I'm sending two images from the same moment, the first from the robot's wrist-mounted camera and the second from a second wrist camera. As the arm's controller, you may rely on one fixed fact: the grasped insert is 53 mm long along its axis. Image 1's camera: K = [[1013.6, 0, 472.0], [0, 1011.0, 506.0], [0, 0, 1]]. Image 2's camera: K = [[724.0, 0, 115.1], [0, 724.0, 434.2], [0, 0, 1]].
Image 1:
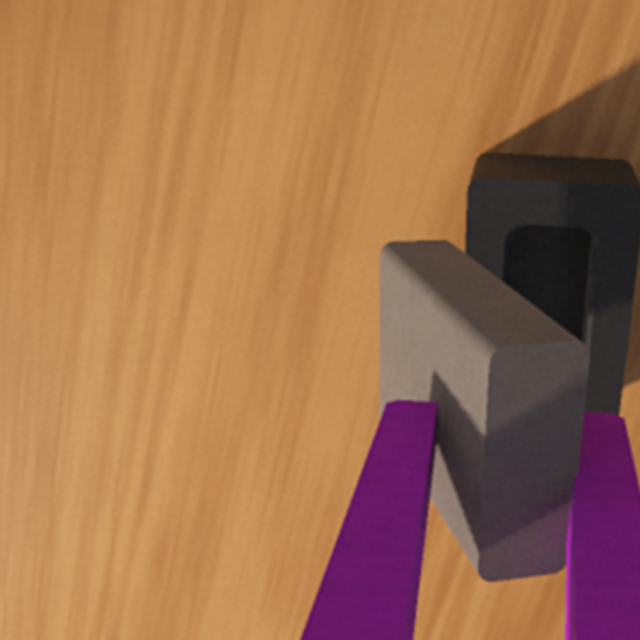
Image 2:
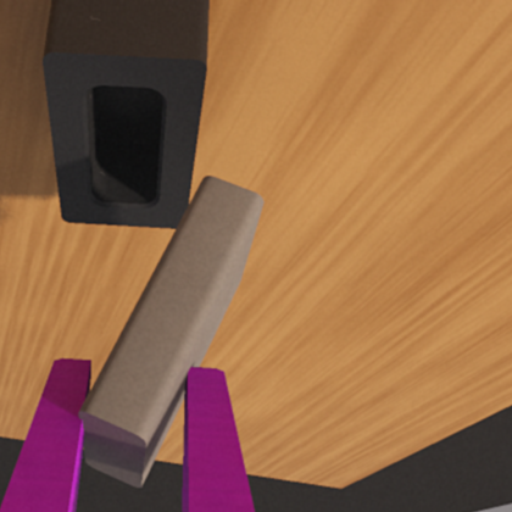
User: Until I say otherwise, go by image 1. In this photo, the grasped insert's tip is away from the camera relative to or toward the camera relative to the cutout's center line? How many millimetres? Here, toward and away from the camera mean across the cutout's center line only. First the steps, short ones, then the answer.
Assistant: Image 1: tip at (416, 336), cutout at (546, 321)
Image 2: tip at (222, 234), cutout at (123, 153)
Let g be the gap along the axis, d the offset away from image 1's camera, and s the offset to the right in image 1
s ≈ -22.1 mm
In image 1 it looks 1.5 mm out along the axis: 0.31 g + 0.93 d + 0.18 s = 1.5
In image 2 it looks 13.9 mm out along the axis: 0.74 g - 0.67 d - 0.02 s = 13.9
Solving: g = 18.1 mm, d = -0.1 mm
=> 0.1 mm toward

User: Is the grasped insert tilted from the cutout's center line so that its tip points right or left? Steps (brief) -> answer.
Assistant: Tip at (416, 336)
50 mm back along its center line: (522, 456)
If it were straight, that would be at (375, 467)
The difference has a component of 144.0 px right
At about 7.97 px/mm, that's 144.0 / 7.97 = 18.1 mm
Its tail end leans asin(18.1 / 50) = 21° that way, so its tip points left
=> Left

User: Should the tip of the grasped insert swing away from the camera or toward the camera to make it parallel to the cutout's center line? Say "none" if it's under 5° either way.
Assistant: none

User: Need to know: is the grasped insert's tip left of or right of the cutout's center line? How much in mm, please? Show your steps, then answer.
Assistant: Tip at (416, 336), cutout at (546, 321)
Gap along the axis ≈ 18.0 mm
Pushed straight in, it lands at (426, 304)
Its miss has a component of 120.5 px left
Scale that way ≈ 5.45 px/mm
Offset = 120.5 / 5.45 = 22.1 mm
=> 22.1 mm left
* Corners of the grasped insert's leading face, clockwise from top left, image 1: (379, 241), (456, 239), (449, 421), (379, 427)
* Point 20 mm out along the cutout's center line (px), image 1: (547, 359)
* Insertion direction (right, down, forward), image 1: [0.06, -0.47, 0.88]
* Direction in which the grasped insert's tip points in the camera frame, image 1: [-0.31, -0.45, 0.84]
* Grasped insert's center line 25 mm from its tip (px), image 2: (174, 331)
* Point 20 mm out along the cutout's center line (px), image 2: (117, 230)
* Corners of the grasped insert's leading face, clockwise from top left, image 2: (203, 172), (265, 196), (239, 286), (188, 265)
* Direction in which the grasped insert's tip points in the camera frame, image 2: [0.43, -0.85, 0.30]
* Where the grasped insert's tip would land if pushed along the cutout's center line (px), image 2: (224, 165)
